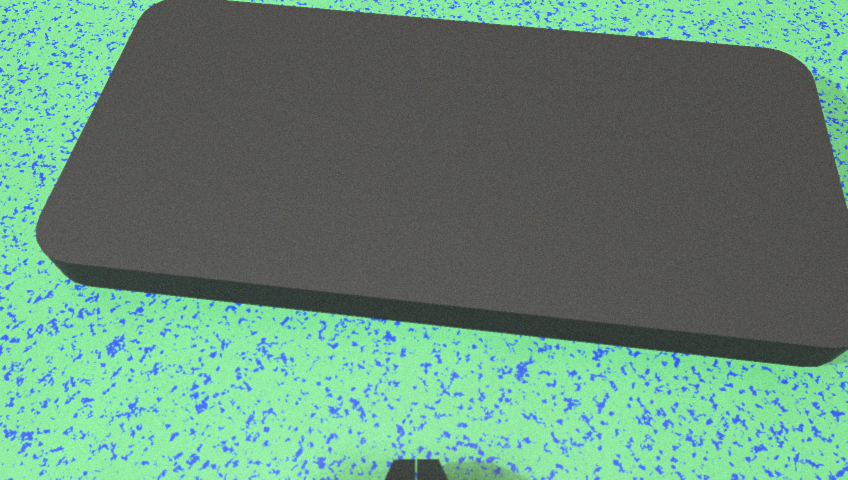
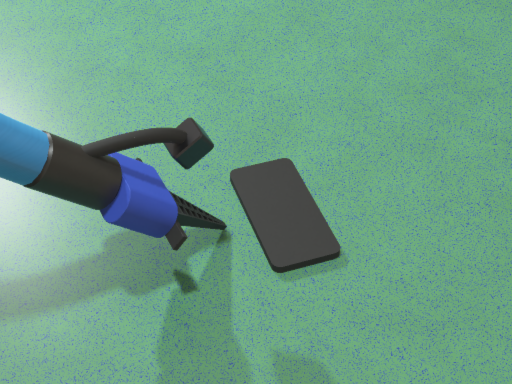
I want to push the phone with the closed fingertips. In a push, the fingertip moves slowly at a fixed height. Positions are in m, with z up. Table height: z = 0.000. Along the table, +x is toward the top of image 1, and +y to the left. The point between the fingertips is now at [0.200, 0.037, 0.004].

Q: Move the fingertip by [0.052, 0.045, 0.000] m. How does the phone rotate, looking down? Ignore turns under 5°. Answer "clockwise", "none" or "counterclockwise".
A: clockwise

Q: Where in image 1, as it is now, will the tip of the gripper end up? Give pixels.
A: [190, 200]

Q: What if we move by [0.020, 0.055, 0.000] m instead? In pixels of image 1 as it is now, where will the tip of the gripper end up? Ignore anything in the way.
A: [97, 351]
